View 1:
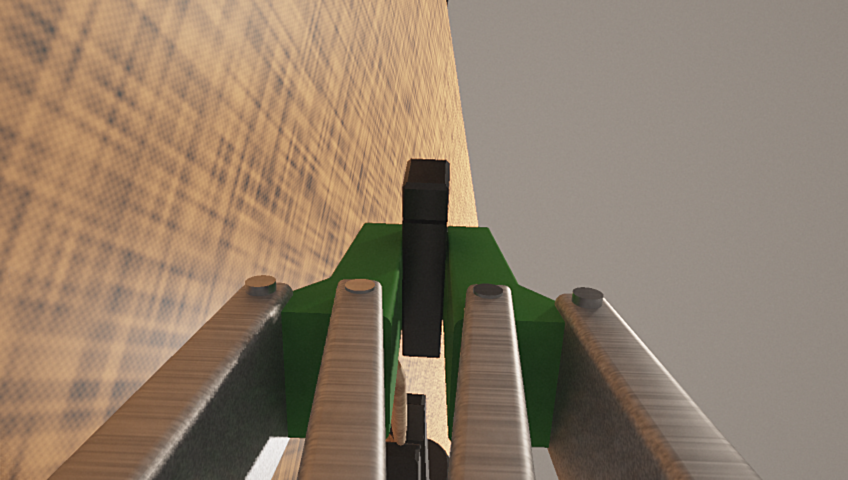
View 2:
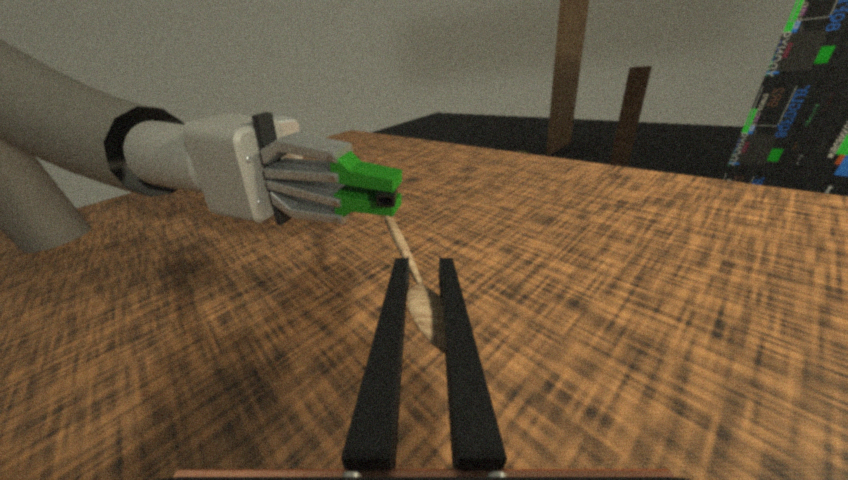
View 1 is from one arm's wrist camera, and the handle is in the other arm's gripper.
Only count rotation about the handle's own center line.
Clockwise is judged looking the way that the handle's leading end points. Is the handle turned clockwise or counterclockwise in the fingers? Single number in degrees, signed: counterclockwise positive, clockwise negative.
-32

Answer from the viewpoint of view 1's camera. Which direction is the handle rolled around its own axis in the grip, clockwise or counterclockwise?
counterclockwise
